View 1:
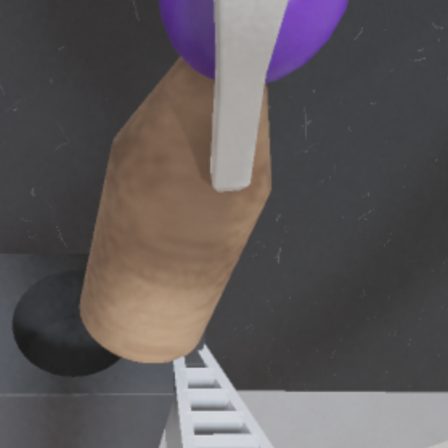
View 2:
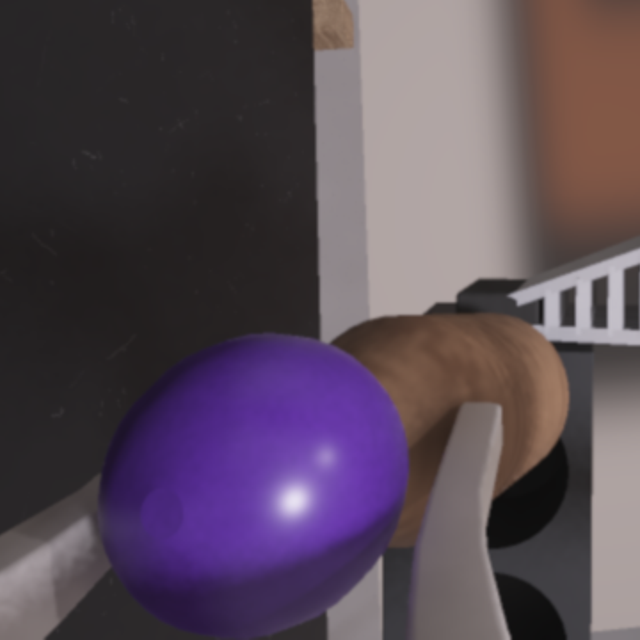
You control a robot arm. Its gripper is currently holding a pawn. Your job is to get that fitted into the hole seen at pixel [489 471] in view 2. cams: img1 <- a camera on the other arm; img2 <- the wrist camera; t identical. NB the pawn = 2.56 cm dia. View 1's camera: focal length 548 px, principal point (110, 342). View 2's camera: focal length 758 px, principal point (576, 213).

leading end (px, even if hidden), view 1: (141, 314)
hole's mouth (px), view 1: (74, 320)
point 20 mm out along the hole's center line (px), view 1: (70, 261)
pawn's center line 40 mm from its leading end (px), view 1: (202, 134)
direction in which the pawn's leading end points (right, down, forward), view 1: [-0.18, 0.64, 0.75]
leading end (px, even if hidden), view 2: (490, 394)
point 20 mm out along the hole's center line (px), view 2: (471, 528)
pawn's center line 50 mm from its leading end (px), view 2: (327, 453)
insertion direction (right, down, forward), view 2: [0.01, -0.05, 1.00]
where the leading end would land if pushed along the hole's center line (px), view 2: (492, 388)
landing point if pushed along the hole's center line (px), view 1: (140, 322)

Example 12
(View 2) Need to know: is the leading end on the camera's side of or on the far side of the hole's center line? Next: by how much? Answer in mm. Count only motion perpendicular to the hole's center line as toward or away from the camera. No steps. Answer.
camera's side, 13.1 mm

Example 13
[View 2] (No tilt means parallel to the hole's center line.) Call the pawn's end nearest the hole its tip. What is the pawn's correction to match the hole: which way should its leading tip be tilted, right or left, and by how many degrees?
Left, 13.5 degrees

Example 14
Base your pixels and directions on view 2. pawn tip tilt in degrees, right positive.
13.5

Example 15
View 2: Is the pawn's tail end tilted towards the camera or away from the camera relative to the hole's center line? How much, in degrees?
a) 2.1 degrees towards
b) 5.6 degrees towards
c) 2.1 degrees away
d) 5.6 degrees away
b

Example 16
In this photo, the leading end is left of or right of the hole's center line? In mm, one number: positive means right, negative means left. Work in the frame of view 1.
+13.7

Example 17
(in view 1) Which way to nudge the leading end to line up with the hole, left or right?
left

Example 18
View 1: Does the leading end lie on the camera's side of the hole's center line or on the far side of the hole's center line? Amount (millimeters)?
camera's side, 0.1 mm
